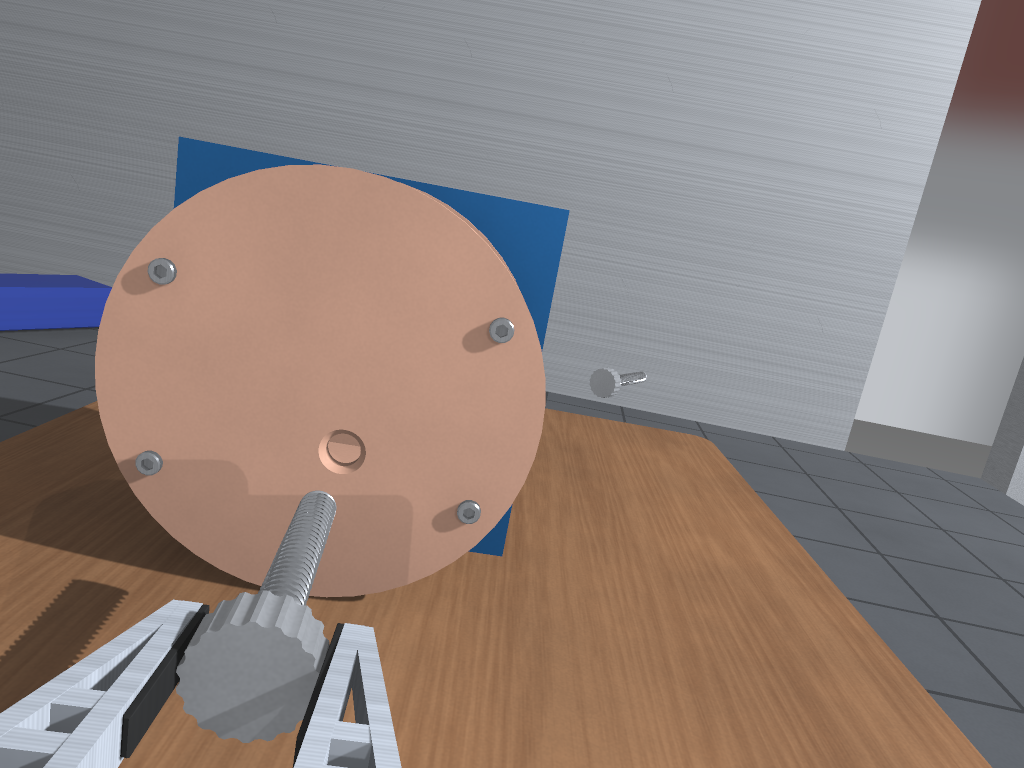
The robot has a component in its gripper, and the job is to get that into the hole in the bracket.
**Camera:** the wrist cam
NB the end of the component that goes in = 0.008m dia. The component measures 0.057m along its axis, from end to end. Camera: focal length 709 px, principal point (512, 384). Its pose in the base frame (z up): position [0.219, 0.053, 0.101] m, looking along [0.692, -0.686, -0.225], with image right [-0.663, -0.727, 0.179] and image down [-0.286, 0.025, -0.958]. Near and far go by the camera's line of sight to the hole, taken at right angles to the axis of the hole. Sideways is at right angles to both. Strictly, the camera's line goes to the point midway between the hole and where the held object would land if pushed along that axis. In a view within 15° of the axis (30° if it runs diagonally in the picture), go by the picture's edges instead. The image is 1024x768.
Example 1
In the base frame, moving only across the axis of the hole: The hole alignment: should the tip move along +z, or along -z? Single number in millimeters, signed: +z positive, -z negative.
6
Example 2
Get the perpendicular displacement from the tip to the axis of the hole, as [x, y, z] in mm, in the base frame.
[-0.4, -0.4, 5.7]
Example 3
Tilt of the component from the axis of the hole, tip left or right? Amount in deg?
4 deg left
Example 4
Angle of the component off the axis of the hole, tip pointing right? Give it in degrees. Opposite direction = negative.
-4
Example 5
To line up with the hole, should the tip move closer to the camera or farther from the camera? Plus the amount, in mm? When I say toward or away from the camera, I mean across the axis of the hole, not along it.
6 mm closer
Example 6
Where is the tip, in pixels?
(318, 506)
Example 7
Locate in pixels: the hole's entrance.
(342, 452)
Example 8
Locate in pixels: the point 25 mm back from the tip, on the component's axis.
(295, 565)
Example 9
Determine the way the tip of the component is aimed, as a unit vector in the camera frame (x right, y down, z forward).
[-0.10, -0.26, 0.96]
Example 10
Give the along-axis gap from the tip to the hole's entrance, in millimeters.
20
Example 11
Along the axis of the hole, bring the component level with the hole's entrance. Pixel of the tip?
(336, 473)
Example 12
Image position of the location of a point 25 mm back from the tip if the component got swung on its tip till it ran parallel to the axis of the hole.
(286, 563)
